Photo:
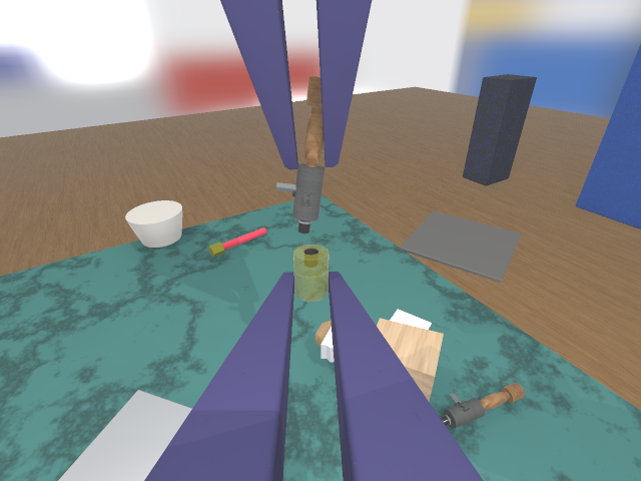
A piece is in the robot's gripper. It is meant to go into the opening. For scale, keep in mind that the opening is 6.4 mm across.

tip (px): (303, 231)
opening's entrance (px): (311, 251)
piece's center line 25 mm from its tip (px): (310, 176)
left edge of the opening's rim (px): (304, 251)
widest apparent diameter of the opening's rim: 13 px
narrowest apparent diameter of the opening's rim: 6 px
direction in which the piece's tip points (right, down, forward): [-0.13, 0.94, 0.32]
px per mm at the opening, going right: 2.1
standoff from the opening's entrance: 11 mm
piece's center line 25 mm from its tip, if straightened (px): (302, 177)
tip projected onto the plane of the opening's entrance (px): (304, 253)
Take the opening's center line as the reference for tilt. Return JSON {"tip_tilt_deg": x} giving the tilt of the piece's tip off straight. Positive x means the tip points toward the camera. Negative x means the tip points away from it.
{"tip_tilt_deg": 5}
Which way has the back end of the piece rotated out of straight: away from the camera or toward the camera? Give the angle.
Away from the camera, 5°
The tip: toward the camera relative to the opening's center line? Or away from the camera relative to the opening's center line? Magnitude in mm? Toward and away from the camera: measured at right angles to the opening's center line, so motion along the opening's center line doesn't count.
toward, 2 mm
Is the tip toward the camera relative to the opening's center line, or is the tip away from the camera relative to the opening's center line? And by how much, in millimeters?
toward, 2 mm
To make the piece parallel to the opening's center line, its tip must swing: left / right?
right
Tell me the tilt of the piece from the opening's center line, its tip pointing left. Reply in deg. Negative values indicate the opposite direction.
7
